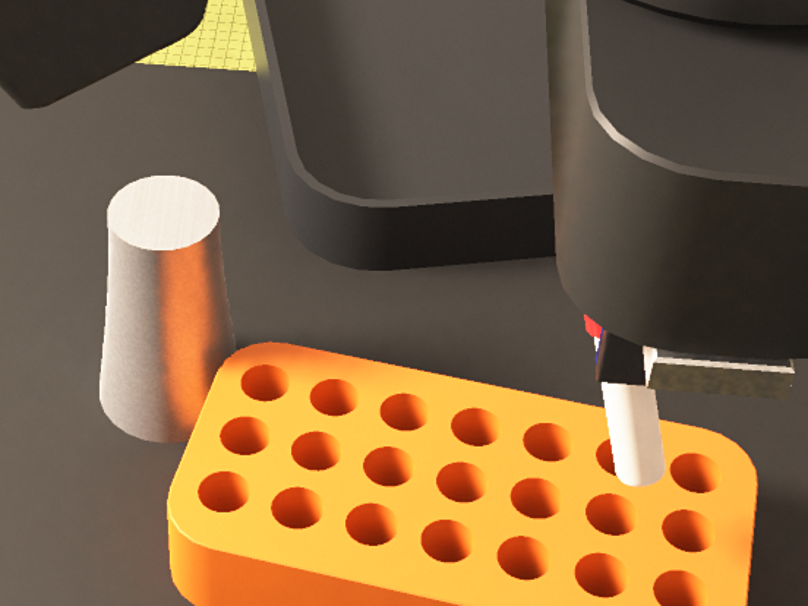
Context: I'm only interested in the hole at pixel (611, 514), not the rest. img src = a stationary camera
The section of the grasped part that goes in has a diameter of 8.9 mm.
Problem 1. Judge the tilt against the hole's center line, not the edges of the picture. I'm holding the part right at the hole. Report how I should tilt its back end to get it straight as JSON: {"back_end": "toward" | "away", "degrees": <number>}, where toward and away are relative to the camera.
{"back_end": "toward", "degrees": 13}
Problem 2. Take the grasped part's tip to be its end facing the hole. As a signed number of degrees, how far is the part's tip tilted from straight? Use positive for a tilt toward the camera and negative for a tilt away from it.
+13°
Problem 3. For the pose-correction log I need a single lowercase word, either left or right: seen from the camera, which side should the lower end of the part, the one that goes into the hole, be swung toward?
left
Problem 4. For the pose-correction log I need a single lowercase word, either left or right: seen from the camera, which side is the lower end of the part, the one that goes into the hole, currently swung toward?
right
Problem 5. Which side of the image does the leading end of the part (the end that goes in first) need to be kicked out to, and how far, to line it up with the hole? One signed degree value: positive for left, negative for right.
17°
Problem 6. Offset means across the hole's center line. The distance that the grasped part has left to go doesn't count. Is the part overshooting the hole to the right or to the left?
right
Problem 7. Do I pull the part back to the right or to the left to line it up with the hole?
left
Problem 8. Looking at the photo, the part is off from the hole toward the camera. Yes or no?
Yes
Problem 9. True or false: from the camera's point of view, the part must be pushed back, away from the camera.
True
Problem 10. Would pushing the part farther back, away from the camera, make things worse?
No
